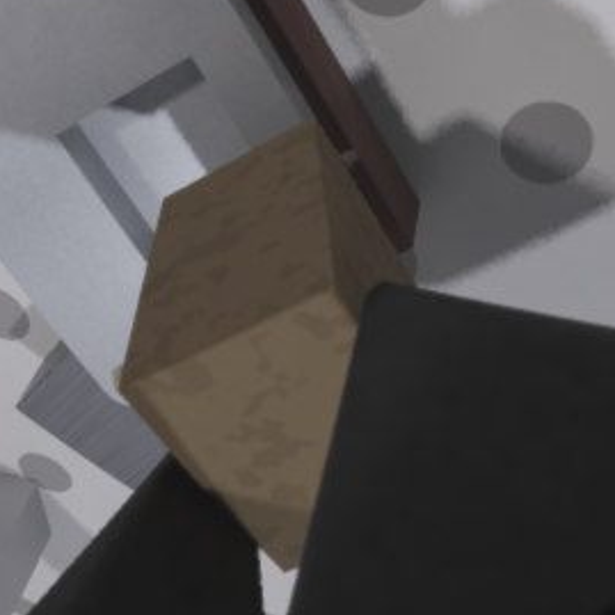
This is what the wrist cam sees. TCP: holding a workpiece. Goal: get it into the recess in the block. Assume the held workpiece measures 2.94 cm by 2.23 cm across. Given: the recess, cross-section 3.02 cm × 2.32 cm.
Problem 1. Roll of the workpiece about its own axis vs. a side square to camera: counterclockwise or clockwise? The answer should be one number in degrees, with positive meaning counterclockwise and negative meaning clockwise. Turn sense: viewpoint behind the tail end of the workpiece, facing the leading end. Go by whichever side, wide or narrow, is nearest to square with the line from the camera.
27
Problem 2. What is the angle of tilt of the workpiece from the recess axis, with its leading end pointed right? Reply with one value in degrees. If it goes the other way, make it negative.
0
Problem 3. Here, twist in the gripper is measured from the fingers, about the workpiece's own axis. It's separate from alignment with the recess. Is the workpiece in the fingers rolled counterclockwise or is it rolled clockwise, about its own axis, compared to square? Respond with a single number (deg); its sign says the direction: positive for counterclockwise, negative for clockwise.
-14
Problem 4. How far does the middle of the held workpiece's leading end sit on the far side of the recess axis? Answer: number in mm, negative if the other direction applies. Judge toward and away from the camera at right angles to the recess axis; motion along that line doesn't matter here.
2
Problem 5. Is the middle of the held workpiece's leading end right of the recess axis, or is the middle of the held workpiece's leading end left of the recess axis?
right
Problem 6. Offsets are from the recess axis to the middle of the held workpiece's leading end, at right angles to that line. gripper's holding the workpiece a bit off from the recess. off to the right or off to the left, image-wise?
to the right
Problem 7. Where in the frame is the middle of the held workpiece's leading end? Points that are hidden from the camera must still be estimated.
[295, 245]
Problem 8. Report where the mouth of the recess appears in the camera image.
[179, 182]
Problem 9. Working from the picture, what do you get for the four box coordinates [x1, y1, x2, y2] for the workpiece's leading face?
[163, 115, 419, 357]
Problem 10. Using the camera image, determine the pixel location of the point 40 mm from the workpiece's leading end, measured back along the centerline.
[306, 449]
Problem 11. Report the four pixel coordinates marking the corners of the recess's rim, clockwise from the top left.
[55, 135], [190, 55], [301, 226], [170, 294]
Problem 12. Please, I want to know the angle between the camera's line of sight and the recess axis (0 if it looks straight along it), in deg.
25°
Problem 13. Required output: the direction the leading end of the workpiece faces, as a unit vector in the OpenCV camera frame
[-0.05, -0.35, 0.94]
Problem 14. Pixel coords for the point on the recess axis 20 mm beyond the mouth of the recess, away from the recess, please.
[163, 248]
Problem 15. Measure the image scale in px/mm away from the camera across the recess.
6.3
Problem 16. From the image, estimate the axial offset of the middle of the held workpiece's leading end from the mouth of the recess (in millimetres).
13 mm
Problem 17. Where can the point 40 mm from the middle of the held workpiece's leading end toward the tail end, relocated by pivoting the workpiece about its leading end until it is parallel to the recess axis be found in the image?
[304, 445]
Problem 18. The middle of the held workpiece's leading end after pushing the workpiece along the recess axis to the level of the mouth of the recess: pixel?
[293, 203]
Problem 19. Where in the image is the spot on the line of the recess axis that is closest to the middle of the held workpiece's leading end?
[169, 222]
